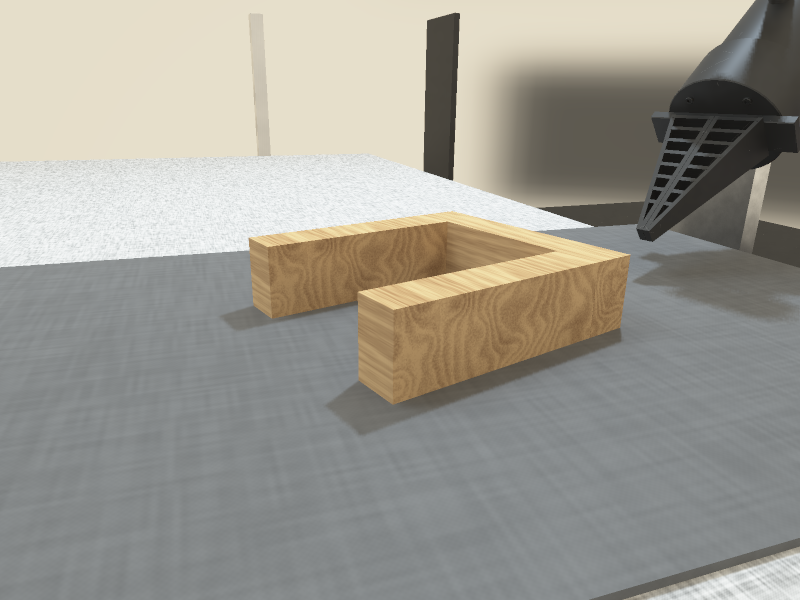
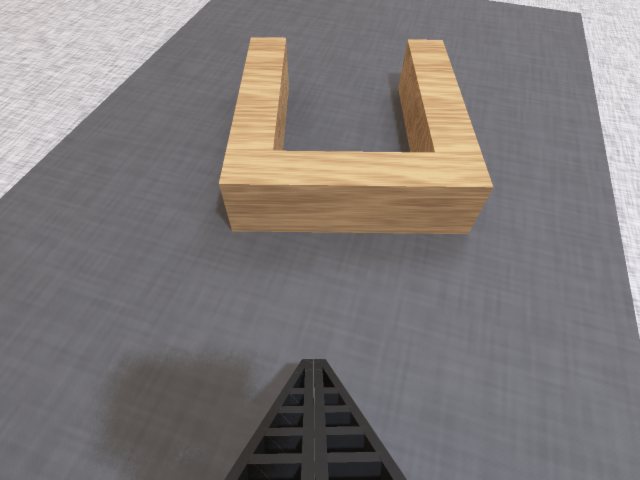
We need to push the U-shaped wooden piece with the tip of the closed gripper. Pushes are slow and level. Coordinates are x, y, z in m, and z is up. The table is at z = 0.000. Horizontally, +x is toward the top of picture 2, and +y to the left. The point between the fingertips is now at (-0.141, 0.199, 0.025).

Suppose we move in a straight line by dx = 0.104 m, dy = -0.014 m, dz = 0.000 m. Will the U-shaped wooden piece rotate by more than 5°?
No.
